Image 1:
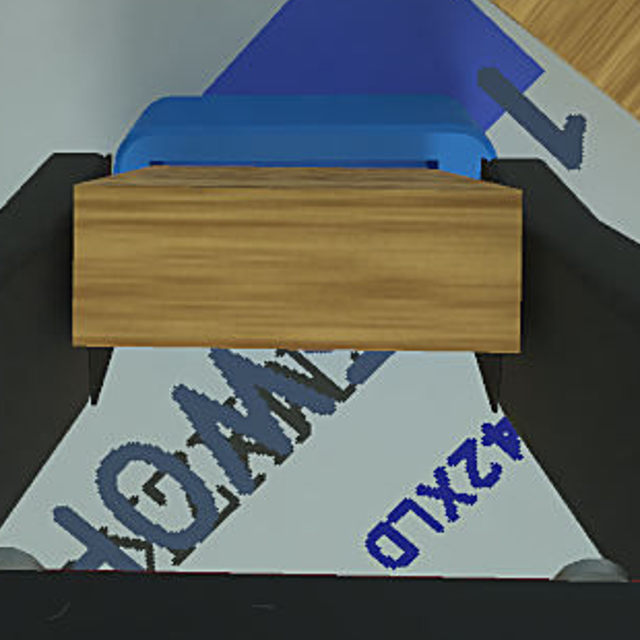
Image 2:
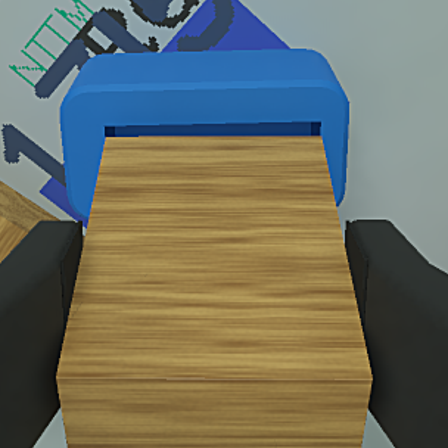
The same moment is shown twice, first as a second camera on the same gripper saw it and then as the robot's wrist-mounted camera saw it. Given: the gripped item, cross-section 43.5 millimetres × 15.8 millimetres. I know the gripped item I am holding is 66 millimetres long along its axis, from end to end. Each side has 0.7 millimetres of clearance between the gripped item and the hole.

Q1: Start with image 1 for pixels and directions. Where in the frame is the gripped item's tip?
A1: [293, 218]
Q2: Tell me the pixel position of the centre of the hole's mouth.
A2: [294, 213]
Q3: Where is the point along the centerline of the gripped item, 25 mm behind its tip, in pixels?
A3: [294, 232]
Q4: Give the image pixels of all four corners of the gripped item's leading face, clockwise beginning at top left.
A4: [153, 165], [436, 168], [434, 271], [152, 267]
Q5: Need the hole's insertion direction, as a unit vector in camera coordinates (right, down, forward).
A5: [0.03, -0.22, 0.97]
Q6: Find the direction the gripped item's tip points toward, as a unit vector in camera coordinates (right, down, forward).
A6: [0.02, -0.02, 1.00]
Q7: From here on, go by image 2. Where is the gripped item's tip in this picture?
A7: [213, 169]
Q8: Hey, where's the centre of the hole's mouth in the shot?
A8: [213, 162]
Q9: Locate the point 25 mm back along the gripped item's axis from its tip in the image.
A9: [213, 242]
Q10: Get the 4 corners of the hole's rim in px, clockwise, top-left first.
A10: [104, 126], [321, 121], [318, 197], [110, 201]
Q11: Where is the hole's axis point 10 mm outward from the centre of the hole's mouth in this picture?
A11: [213, 180]
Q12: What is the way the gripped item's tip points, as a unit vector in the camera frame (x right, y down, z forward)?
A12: [0.02, -0.59, 0.81]
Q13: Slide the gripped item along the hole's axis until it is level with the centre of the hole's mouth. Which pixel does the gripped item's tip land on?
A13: [213, 163]
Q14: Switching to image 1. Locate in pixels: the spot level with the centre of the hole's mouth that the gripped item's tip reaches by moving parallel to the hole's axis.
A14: [293, 212]
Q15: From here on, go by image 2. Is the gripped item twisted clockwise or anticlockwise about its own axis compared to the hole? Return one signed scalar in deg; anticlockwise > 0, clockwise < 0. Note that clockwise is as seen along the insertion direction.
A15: -1
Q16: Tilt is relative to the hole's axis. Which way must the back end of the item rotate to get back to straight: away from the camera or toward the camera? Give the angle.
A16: Toward the camera, 12°
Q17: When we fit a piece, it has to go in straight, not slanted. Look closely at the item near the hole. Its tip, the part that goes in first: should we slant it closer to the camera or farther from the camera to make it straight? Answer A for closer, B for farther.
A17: B
